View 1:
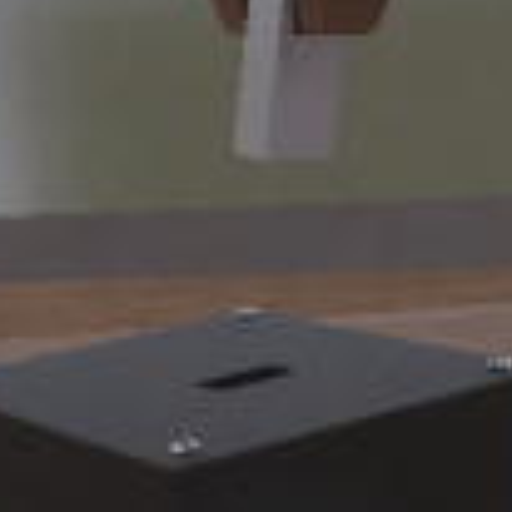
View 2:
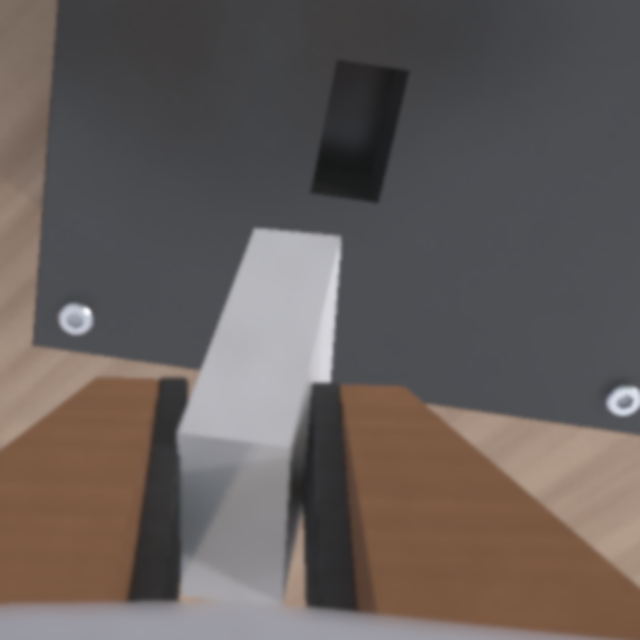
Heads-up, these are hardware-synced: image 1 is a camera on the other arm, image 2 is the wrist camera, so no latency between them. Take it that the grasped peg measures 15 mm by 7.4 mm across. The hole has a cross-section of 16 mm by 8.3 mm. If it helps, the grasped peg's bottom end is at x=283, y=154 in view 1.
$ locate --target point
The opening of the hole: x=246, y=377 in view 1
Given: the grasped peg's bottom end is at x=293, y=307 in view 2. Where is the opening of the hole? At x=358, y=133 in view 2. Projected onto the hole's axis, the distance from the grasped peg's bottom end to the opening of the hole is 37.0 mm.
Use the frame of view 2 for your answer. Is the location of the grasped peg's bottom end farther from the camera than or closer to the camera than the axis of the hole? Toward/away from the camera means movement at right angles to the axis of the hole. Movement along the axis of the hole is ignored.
farther
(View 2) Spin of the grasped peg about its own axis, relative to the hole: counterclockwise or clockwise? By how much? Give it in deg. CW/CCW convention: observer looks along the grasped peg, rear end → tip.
counterclockwise, 8°
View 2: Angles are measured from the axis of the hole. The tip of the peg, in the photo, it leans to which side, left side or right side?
right
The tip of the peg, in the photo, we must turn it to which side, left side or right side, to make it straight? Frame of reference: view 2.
left
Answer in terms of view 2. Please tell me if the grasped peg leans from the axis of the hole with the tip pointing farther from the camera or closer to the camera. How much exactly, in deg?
closer, 4°
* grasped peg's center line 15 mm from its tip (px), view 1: x=293, y=61
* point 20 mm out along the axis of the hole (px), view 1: x=237, y=259
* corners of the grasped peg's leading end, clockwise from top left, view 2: x=254, y=228, x=340, y=236, x=329, y=381, x=251, y=372
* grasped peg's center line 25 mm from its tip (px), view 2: x=242, y=490
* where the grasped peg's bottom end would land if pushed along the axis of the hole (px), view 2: x=286, y=169
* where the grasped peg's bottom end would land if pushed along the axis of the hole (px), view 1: x=300, y=377
